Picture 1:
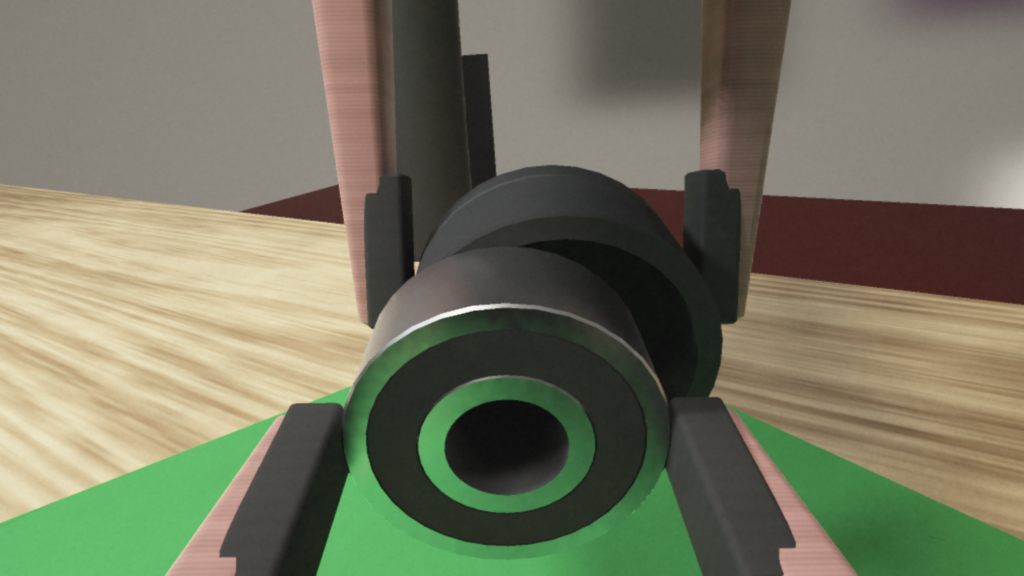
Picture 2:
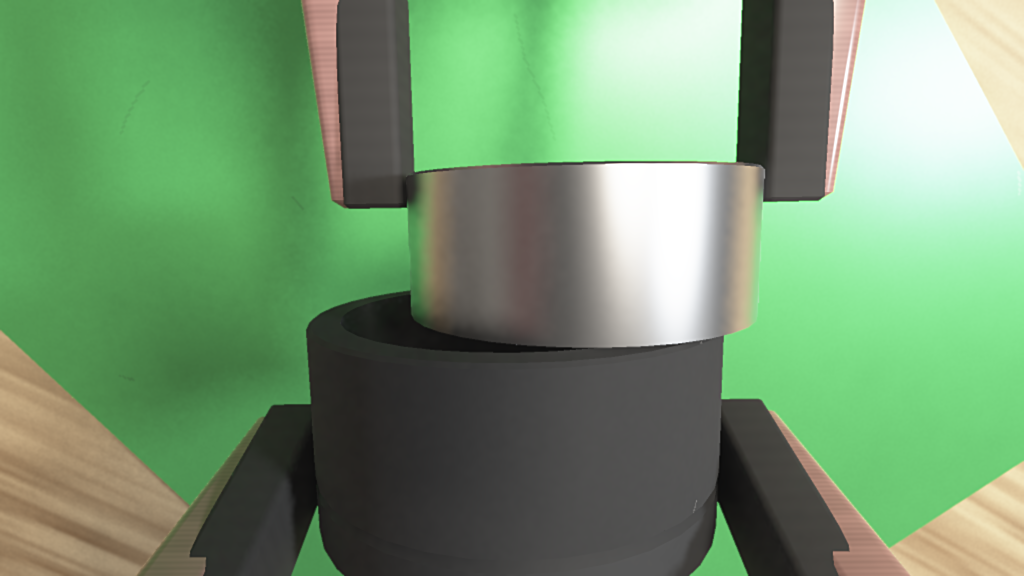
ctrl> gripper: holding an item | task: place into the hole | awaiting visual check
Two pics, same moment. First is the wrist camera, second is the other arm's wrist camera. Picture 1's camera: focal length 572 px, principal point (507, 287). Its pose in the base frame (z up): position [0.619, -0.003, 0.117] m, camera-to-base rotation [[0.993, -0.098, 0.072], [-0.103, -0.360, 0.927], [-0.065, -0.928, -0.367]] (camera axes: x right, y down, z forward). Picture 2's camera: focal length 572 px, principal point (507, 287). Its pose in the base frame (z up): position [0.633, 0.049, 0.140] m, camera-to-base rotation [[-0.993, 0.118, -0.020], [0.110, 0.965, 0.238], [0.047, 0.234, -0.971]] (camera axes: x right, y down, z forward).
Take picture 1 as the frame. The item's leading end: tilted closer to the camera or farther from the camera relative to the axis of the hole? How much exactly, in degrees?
0°
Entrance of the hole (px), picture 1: (559, 367)
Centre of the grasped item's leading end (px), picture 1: (505, 372)
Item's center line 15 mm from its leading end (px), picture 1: (506, 446)
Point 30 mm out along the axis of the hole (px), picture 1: (588, 548)
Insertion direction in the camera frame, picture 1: [-0.01, -0.45, 0.89]
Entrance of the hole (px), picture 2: (514, 309)
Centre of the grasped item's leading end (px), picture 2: (578, 306)
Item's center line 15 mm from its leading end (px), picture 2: (578, 177)
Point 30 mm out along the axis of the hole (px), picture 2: (510, 41)
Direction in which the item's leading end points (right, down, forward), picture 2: [0.02, 0.99, 0.14]
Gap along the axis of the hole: 0.2 mm
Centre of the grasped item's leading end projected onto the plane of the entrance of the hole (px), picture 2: (578, 307)
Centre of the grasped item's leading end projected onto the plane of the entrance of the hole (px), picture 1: (505, 372)
